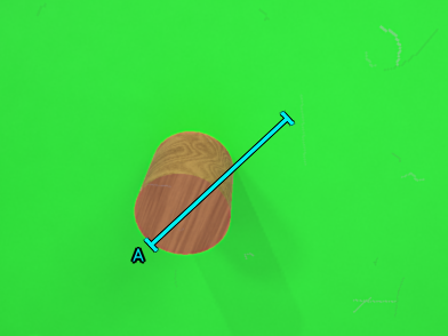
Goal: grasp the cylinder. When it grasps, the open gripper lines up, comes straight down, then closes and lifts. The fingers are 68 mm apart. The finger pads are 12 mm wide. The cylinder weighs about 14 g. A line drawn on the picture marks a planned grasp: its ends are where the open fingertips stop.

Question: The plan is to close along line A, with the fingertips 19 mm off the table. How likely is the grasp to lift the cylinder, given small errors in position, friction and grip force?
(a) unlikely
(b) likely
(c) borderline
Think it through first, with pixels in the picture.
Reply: Open fingertips: [151, 244] and [287, 118]
Way in: clear.
The fingers overlap it by 14 mm from their tips.
Width at the pads: 30 mm
Once gripped, the pads press on it head-on.
Weight: about 14 g
Center of mass: [188, 190], 5 mm horizontally from the middle of where it's gripped
The pads can hold that.
Answer: b
